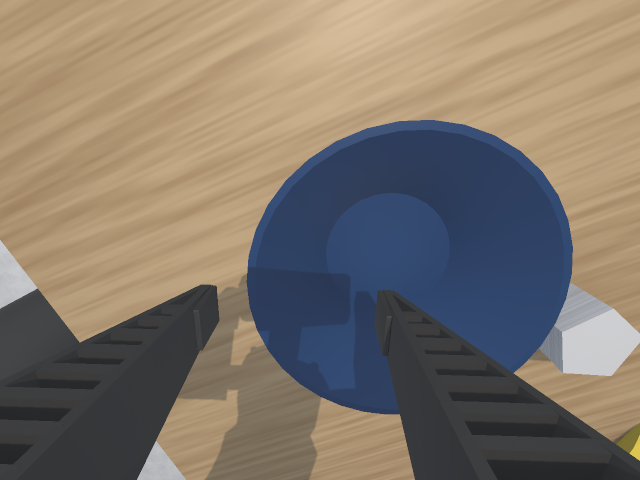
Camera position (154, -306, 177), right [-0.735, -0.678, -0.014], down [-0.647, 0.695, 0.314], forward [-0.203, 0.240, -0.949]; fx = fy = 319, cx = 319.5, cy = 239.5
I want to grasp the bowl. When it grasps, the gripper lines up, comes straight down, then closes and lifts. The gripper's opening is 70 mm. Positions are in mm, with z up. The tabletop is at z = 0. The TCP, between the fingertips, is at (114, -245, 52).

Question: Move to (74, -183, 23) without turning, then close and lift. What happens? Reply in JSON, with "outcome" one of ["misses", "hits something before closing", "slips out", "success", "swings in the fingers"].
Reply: {"outcome": "hits something before closing"}

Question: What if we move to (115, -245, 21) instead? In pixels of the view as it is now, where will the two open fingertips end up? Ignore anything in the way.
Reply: (235, 272) and (365, 276)

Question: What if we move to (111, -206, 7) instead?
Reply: (207, 309) and (321, 313)

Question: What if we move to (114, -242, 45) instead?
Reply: (219, 300) and (369, 304)

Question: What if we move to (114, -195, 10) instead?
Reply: (190, 321) and (306, 325)
